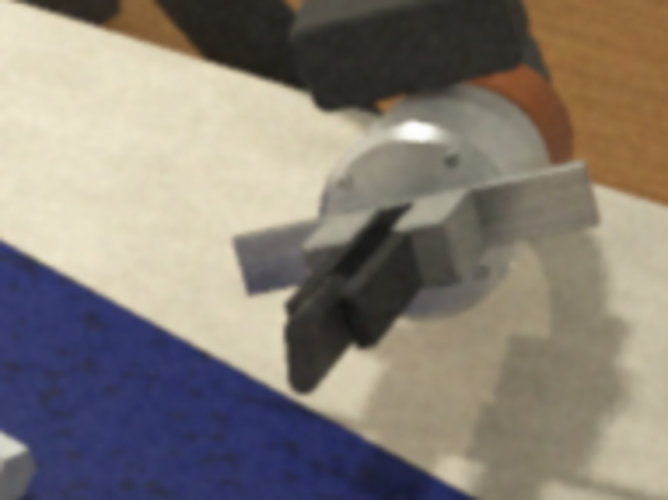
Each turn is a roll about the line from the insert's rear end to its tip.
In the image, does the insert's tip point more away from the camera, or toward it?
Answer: toward
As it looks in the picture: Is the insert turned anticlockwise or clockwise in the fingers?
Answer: clockwise
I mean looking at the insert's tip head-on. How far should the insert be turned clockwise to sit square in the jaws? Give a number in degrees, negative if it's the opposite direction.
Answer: -11
